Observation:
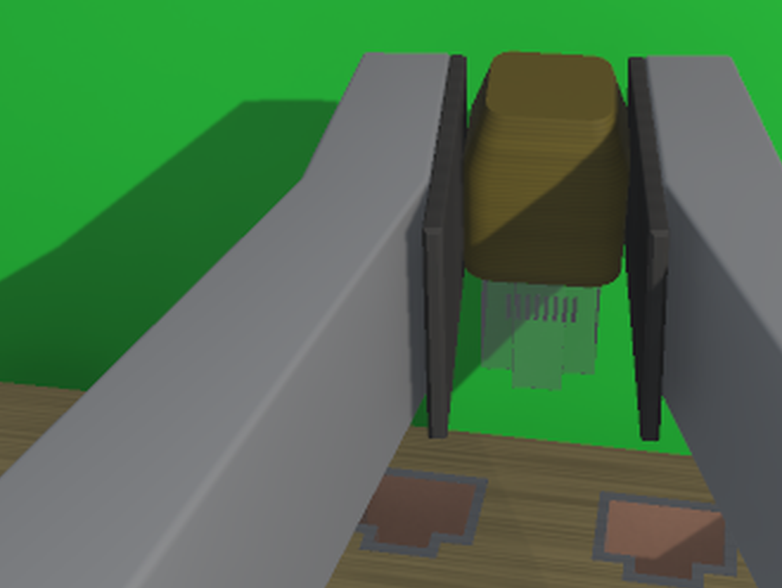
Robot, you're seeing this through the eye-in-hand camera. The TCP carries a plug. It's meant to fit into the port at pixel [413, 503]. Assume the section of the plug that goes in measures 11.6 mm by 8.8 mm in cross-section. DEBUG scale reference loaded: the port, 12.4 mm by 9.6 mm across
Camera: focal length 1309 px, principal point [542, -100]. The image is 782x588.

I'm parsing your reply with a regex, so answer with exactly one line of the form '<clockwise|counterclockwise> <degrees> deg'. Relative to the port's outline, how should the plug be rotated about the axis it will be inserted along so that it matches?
clockwise 5 deg

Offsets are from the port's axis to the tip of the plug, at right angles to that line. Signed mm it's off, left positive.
-13.3 mm

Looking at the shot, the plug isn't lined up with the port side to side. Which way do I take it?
Left

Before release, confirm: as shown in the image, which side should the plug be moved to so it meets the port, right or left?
Left

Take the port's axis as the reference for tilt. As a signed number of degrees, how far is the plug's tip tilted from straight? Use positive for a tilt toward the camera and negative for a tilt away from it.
-11°

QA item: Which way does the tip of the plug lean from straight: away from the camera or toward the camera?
The tip leans 11° away from the camera.

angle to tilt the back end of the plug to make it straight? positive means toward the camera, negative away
-11°

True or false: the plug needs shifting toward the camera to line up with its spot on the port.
True

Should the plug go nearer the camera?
Yes
